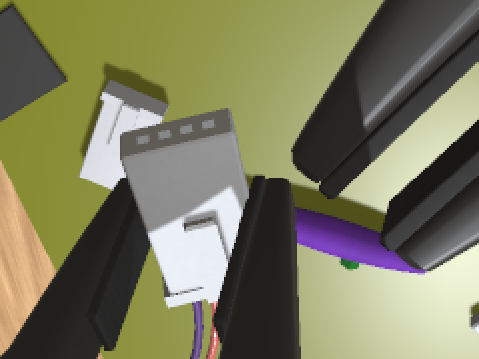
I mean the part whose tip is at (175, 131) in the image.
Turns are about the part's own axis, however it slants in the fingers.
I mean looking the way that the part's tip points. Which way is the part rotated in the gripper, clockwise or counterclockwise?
Clockwise
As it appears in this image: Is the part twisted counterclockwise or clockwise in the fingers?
Counterclockwise
